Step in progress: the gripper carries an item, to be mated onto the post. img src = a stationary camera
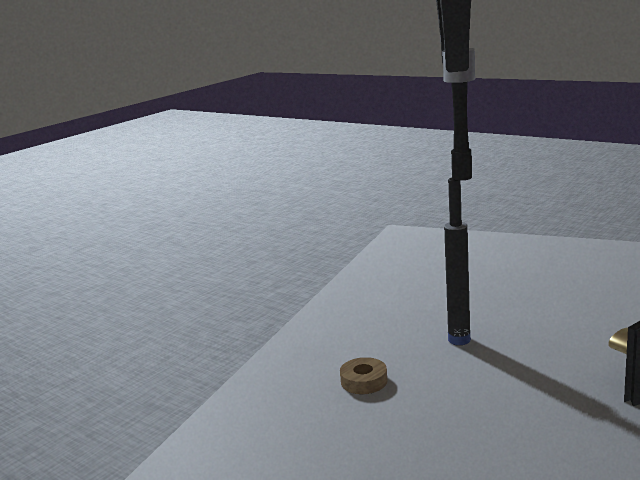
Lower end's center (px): (462, 177)
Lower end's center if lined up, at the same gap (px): (454, 178)
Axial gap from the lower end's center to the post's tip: 0.1 mm
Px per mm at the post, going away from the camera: 0.5
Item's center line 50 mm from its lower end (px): (459, 95)
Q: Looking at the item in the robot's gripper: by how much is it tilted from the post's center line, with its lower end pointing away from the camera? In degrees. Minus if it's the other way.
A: 0
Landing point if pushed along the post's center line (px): (462, 178)
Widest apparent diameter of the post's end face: 11 px
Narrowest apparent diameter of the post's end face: 3 px
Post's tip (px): (454, 178)
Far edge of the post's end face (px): (454, 177)
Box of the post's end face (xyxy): [449, 177, 459, 180]
